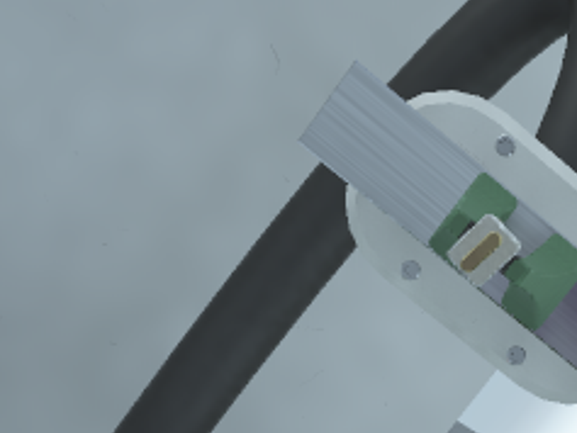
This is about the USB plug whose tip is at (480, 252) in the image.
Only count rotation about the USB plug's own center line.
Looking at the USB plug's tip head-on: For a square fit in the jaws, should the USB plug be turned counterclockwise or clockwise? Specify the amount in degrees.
Counterclockwise, 9°
